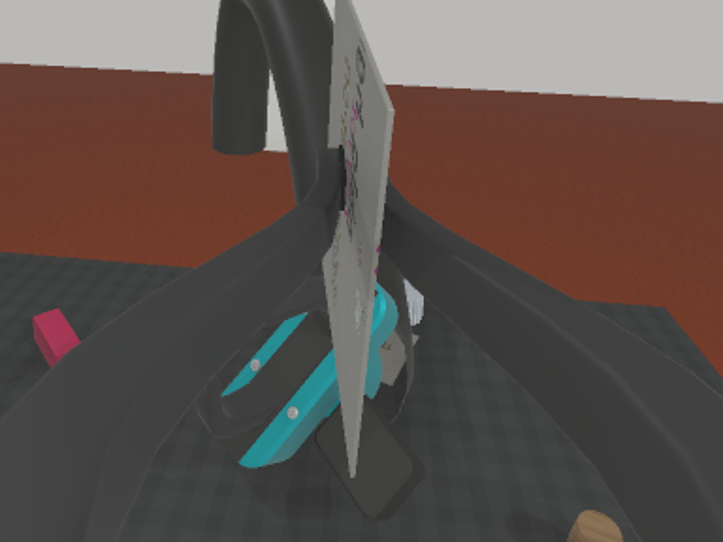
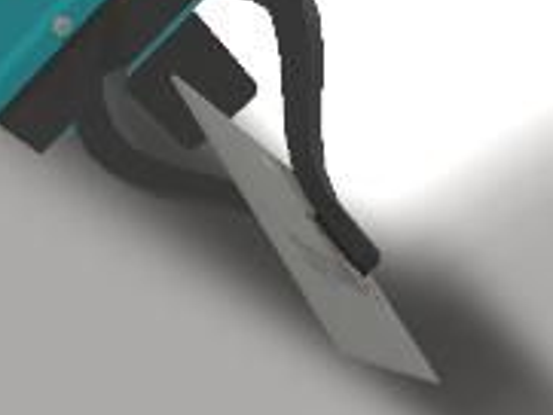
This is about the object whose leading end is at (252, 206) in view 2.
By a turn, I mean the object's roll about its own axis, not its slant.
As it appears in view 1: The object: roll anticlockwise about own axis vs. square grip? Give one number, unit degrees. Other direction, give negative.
+7
